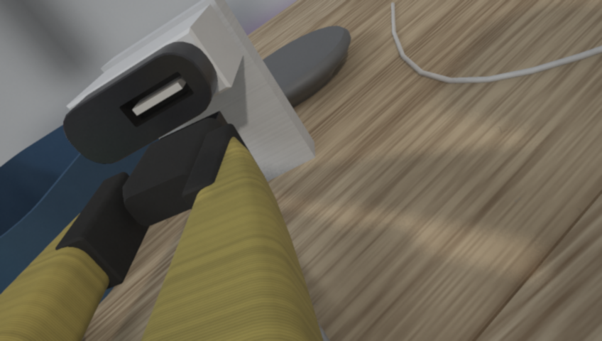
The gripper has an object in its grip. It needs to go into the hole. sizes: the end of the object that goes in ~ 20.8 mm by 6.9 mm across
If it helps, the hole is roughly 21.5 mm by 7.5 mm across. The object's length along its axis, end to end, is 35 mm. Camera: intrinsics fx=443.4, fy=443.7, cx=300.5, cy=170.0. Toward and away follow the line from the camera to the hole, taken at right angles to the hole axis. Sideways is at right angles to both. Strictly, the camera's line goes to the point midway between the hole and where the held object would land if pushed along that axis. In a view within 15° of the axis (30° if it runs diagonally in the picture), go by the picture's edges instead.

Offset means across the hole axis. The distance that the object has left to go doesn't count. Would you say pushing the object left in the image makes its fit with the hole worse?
No

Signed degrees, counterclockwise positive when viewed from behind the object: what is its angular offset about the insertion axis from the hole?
-4

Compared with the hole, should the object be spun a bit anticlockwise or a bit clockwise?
anticlockwise

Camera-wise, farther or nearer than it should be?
Farther

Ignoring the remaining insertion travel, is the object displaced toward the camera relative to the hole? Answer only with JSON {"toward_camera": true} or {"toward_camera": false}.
{"toward_camera": false}

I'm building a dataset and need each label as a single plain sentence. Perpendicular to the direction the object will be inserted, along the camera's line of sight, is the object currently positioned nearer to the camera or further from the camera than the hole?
It is positioned further from the camera.
